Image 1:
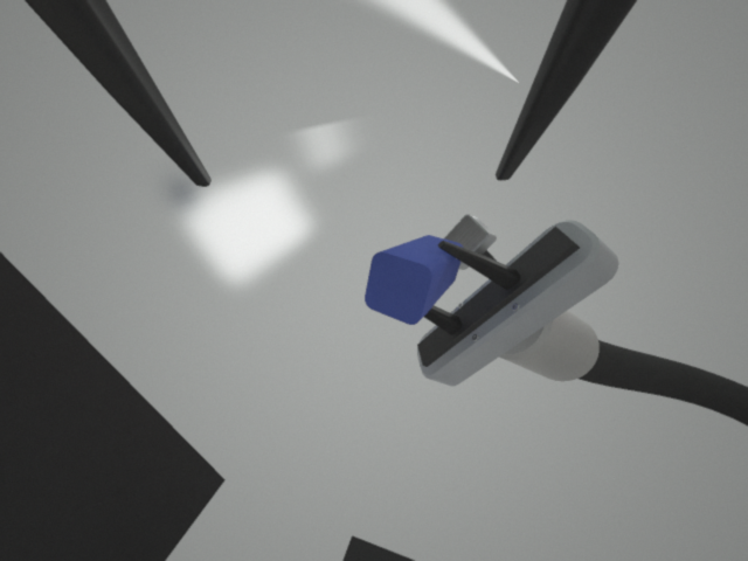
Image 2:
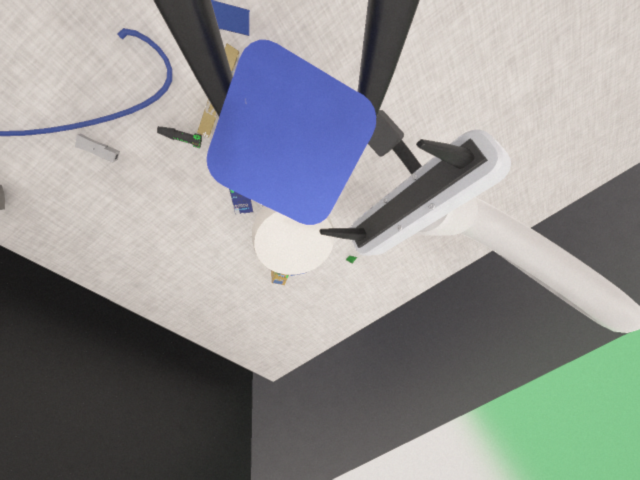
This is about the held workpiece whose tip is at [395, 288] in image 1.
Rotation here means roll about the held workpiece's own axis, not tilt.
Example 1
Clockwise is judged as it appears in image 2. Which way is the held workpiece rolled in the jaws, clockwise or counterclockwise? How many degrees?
clockwise, 28°
